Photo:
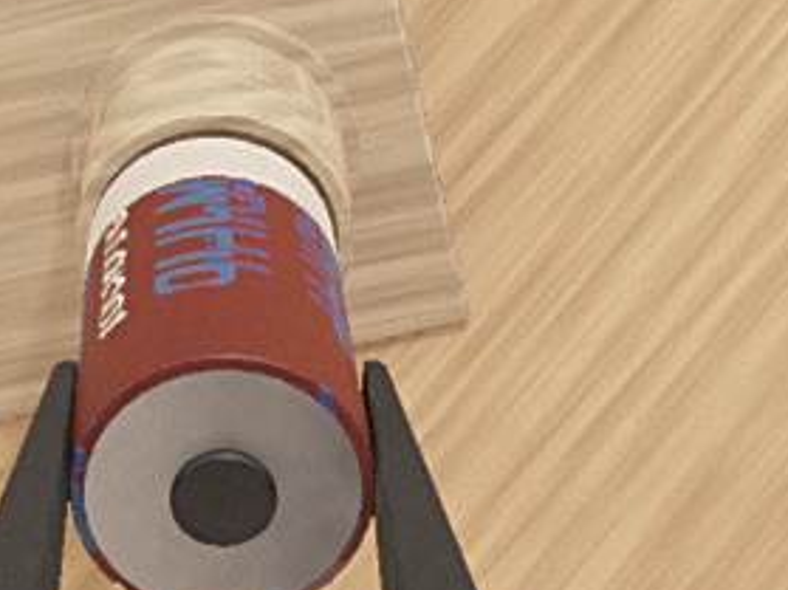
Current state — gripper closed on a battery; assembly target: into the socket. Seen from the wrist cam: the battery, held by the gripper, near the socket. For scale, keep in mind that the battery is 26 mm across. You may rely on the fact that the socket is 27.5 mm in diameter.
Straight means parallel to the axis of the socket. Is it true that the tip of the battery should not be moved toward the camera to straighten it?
No
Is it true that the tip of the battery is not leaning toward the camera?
Yes
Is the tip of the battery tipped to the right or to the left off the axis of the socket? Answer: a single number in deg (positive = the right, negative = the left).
-1
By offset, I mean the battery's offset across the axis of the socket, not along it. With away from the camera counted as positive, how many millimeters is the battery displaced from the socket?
-4 mm
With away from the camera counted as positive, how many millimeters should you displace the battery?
4 mm
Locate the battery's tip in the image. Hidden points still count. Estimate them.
(211, 251)
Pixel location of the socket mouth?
(214, 242)
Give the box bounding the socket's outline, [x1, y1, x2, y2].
[91, 129, 338, 349]
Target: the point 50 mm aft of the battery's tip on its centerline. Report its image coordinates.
(223, 494)
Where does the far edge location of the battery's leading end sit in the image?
(210, 360)
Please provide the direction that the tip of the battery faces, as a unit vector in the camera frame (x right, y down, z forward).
[-0.02, -0.38, 0.92]
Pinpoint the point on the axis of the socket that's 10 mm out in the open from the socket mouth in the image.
(214, 284)
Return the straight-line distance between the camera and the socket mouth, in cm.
24.0 cm
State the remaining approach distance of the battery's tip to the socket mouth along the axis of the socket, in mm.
10 mm
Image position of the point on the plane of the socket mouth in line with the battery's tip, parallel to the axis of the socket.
(211, 209)
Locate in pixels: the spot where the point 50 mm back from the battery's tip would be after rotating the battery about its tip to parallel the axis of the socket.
(208, 521)
